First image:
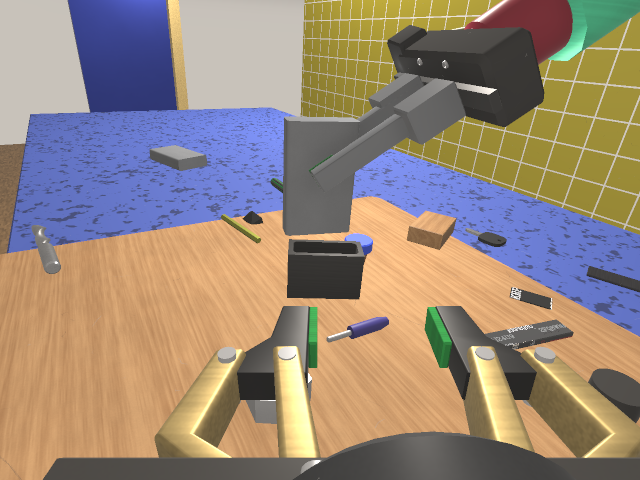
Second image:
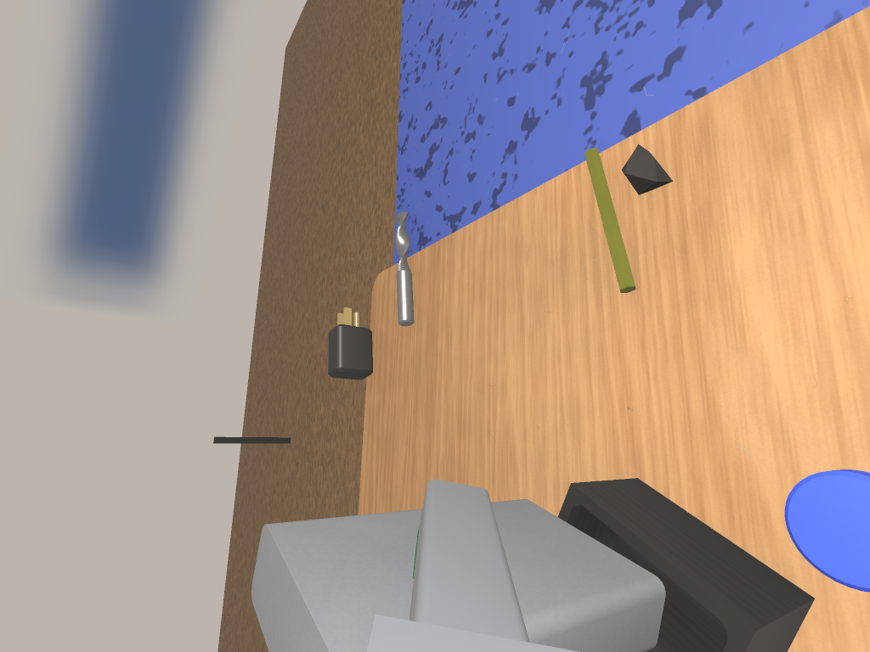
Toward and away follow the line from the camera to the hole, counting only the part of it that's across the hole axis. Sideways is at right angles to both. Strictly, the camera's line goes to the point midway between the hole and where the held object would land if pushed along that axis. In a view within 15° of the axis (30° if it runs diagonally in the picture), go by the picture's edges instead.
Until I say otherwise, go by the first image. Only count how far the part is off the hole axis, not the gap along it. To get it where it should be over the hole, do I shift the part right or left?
right
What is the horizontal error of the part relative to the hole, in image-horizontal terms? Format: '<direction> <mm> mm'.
left 8 mm
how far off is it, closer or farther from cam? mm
farther, 1 mm
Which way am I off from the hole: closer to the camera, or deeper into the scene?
Deeper into the scene.
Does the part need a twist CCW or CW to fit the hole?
It needs a 12.0° twist CW.
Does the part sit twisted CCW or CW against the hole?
It sits twisted 12.0° CCW.
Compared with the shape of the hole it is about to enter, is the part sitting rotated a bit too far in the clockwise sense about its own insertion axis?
No
